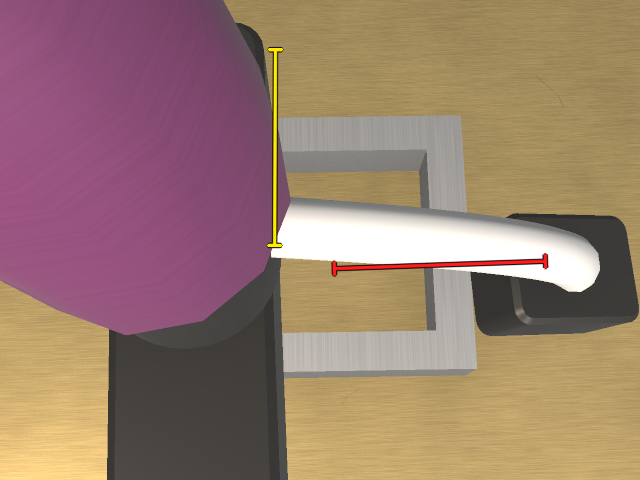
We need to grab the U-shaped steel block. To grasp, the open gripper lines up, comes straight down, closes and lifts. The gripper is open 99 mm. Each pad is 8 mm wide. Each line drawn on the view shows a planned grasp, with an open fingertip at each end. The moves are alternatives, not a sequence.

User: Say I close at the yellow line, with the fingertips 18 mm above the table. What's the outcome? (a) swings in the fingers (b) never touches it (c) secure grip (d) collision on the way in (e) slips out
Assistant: a

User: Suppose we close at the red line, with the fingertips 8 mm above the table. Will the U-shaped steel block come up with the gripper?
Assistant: Yes
